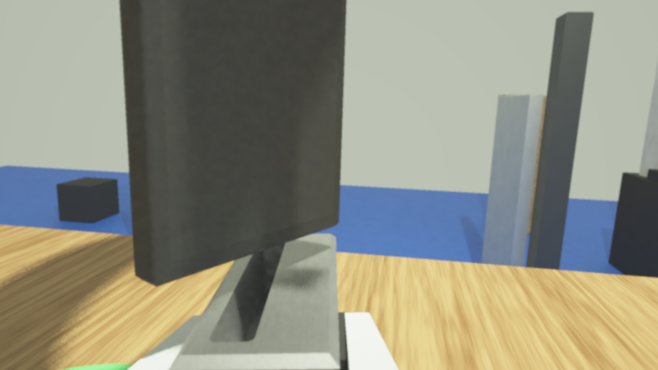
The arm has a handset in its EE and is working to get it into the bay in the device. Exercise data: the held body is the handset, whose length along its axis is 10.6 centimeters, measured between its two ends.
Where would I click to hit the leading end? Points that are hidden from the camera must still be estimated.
[256, 248]
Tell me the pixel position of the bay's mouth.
[257, 277]
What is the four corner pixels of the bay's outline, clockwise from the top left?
[259, 240], [286, 239], [253, 341], [207, 342]
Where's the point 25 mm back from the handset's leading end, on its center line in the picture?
[256, 157]
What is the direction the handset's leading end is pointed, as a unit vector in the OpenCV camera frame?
[-0.03, 0.98, 0.19]
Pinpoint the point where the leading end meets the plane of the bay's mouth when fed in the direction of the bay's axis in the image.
[258, 277]
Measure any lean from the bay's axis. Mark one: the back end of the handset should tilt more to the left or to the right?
left
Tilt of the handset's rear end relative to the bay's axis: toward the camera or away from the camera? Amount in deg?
1° toward
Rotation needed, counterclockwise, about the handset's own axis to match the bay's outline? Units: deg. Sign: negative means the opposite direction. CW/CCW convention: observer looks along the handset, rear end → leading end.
37
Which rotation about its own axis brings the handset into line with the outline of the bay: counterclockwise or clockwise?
Counterclockwise
